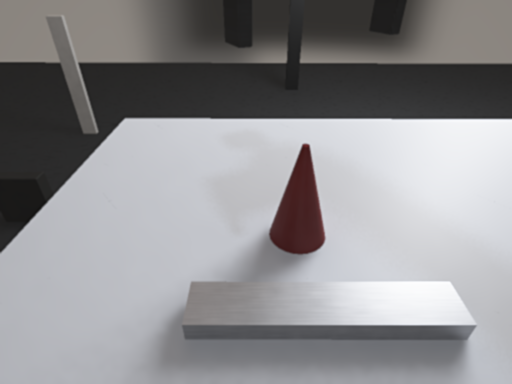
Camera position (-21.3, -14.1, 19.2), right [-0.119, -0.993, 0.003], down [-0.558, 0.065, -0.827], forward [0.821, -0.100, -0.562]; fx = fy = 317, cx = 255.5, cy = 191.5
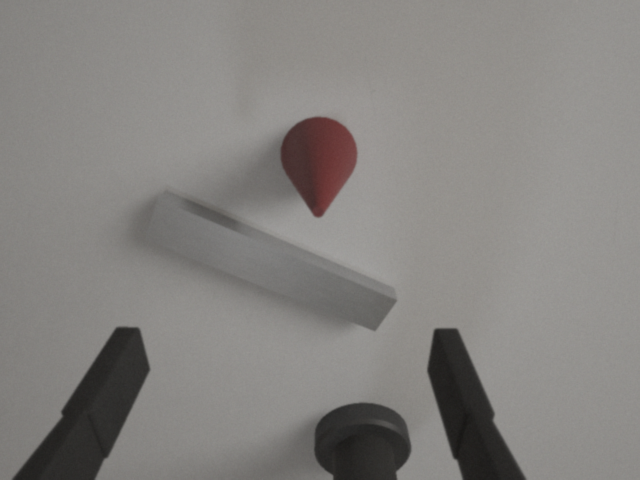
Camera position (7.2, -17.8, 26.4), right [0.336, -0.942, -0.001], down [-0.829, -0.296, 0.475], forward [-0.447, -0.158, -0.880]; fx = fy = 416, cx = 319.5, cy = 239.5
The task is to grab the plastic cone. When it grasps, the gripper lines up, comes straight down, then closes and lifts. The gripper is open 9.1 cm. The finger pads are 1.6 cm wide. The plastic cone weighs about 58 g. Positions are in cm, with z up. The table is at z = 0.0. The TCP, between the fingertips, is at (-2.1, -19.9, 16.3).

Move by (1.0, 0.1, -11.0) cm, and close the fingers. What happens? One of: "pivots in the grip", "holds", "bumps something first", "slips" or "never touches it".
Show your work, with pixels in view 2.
Open fingertips: (222, 192) and (390, 193)
Their height above the table: 5.2 cm
Way in: clear.
The fingers overlap it by 3.5 cm from their tips.
Width at the pads: 2.3 cm
Once gripped, the pads press on it about 15° from head-on.
Weight: about 58 g
Center of mass: (318, 168), 0.3 cm horizontally from the middle of where it's gripped
The pads can hold that.
Answer: holds

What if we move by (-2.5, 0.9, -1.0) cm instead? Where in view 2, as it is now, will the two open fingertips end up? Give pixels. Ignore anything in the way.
(120, 371) and (369, 372)

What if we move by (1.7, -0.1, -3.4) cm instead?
(188, 253) and (431, 254)

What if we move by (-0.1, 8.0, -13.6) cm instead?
(93, 149) and (250, 150)
